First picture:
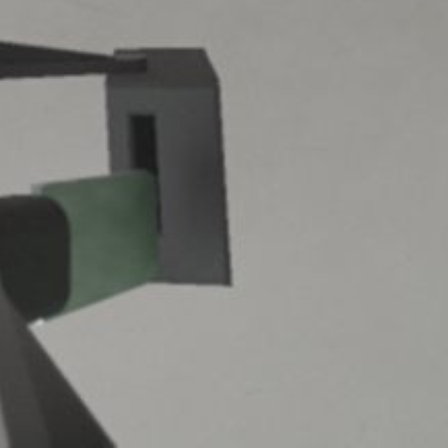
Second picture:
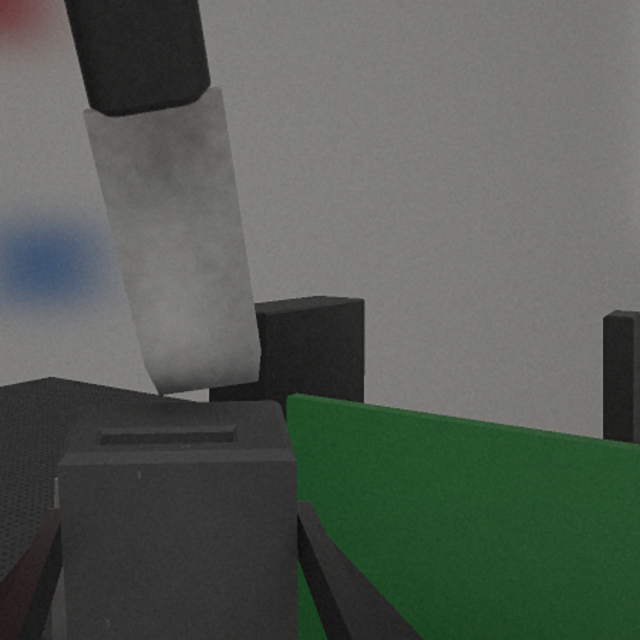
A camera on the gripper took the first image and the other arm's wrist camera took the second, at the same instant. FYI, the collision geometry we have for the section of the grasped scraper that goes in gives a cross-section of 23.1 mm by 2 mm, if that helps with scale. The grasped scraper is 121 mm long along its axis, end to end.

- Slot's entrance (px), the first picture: (146, 173)
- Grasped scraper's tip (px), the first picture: (155, 223)
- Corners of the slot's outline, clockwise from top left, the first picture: (130, 114), (155, 114), (162, 233), (137, 232)
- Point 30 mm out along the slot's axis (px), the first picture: (145, 204)
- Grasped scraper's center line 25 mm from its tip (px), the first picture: (113, 233)
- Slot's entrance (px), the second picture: (166, 435)
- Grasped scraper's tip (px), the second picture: (208, 386)
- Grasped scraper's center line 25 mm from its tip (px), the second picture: (188, 285)
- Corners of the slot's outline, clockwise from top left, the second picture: (102, 430), (231, 427), (233, 439), (99, 442)
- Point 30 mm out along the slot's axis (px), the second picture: (161, 291)
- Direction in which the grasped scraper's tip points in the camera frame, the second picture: [0.17, 0.87, 0.47]
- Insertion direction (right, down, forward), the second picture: [0.03, 0.99, 0.16]
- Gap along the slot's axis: 9.4 mm
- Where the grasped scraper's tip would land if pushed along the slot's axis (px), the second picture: (209, 430)
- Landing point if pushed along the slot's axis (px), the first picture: (155, 212)

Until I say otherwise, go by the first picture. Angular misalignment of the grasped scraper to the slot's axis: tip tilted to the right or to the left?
Right

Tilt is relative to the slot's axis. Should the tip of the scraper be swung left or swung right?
It should be swung left.

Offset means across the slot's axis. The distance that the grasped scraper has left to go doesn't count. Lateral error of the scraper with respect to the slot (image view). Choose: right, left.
Right

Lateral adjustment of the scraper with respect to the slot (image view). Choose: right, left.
Left

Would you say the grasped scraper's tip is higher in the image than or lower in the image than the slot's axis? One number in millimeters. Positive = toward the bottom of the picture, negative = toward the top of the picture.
8.7

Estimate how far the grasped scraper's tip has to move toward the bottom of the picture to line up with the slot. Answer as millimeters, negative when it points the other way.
-8.7

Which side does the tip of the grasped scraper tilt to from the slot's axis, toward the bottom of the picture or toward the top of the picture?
Down

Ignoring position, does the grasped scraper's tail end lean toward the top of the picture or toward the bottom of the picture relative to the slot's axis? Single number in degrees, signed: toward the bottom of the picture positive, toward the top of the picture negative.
-7
